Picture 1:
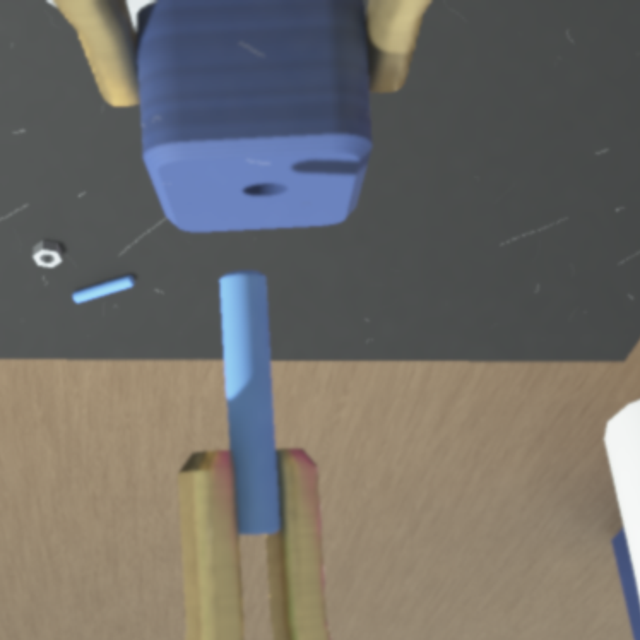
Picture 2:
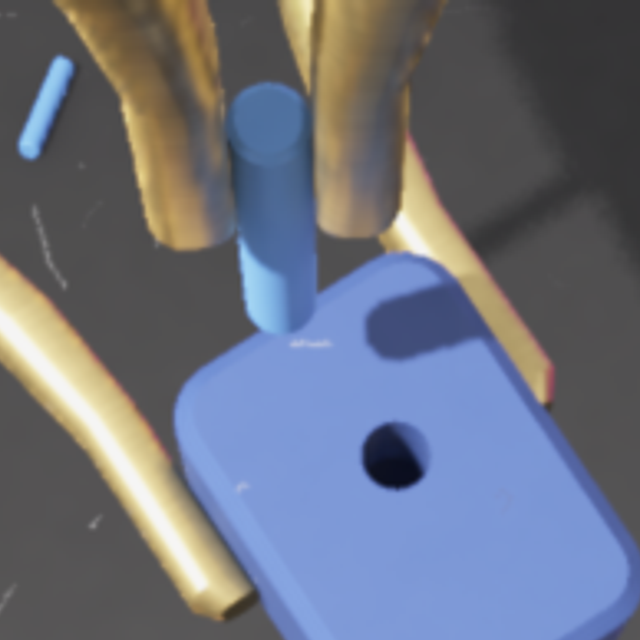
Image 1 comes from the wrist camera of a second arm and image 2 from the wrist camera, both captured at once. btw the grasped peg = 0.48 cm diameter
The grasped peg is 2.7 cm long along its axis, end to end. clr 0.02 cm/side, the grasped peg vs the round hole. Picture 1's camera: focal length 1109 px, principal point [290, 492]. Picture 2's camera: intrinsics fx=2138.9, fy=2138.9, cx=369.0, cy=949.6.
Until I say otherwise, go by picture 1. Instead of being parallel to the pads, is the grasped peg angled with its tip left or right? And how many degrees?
0 deg
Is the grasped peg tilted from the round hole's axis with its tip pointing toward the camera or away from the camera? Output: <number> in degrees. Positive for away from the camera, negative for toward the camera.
0
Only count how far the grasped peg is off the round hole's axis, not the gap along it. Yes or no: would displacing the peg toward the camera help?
No
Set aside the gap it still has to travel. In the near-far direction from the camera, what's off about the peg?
It's too near the camera.
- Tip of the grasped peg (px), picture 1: [242, 274]
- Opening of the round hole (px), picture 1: [265, 189]
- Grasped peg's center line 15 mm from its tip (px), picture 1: [250, 418]
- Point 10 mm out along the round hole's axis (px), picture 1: [270, 278]
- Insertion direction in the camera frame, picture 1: [-0.06, -1.00, 0.01]
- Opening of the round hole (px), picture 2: [396, 456]
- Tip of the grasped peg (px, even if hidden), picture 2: [282, 303]
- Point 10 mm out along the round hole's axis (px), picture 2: [399, 411]
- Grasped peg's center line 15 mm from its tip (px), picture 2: [275, 210]
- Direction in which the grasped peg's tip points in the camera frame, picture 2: [-0.01, 0.07, 1.00]
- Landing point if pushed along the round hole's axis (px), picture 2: [286, 361]
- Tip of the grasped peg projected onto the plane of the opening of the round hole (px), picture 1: [236, 163]
